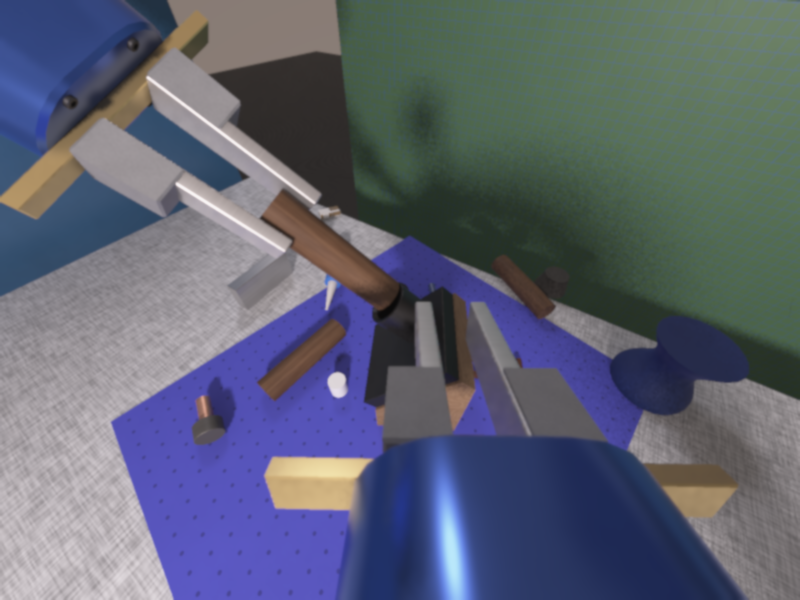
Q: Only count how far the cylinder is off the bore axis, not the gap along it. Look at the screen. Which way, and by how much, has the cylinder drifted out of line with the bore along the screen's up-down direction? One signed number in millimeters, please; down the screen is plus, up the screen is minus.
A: -4 mm
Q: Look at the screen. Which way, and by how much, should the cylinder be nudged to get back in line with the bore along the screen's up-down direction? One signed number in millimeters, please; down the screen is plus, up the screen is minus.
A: +4 mm
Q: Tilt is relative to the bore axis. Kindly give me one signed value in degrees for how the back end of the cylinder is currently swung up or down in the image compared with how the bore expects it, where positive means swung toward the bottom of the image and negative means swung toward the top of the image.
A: -3°
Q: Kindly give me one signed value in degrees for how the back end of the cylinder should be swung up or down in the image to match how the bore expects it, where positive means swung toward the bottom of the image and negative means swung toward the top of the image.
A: +3°
